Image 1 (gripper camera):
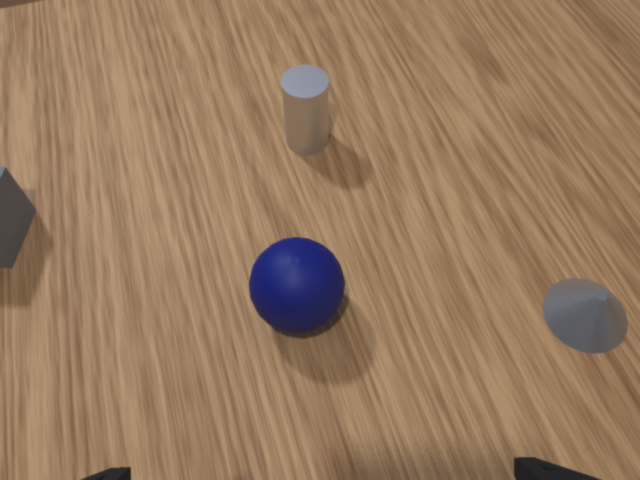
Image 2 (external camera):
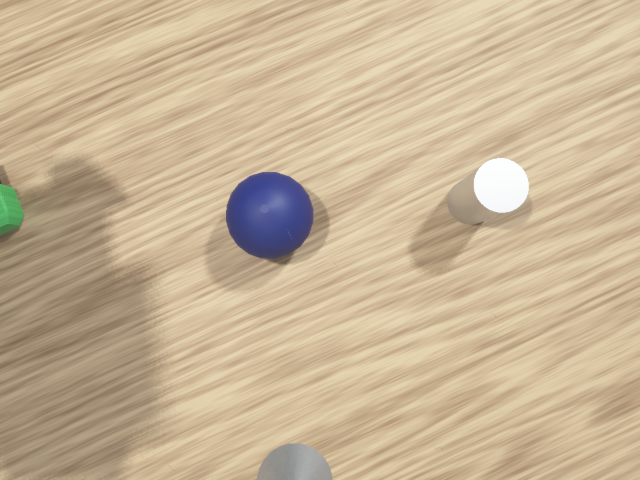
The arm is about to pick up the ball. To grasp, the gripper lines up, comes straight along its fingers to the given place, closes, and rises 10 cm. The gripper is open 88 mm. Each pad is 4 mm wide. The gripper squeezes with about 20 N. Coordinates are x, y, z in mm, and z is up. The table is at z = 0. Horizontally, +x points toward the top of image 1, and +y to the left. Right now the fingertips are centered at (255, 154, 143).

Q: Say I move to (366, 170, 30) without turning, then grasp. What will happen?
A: It's held firmly, and lifts cleanly.

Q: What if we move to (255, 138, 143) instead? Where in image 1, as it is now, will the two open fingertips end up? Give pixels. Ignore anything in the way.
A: (198, 476) and (581, 466)

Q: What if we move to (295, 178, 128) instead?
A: (87, 340) and (391, 332)

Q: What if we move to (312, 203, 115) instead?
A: (34, 306) and (306, 299)

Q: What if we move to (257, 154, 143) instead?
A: (132, 467) and (512, 458)
